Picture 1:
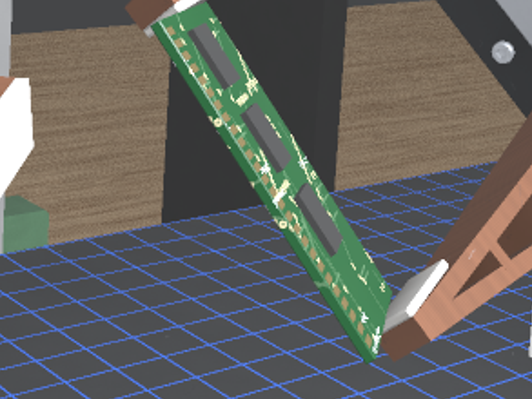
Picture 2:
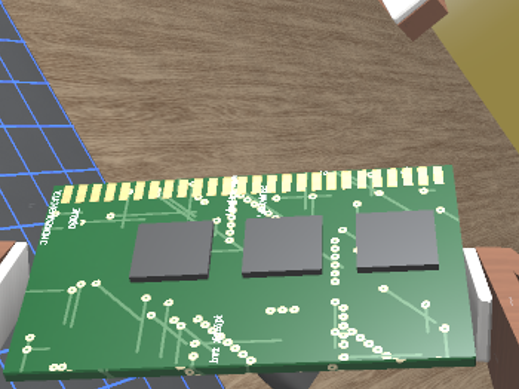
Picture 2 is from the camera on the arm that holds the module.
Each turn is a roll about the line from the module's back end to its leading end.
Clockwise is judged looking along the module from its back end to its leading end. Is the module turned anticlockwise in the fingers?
Yes
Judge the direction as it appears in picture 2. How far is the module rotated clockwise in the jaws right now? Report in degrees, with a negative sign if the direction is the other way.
-5
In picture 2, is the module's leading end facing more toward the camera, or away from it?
Away
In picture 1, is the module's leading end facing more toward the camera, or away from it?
Toward
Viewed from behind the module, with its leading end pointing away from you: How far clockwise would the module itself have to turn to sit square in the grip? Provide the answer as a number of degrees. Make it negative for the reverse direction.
+5
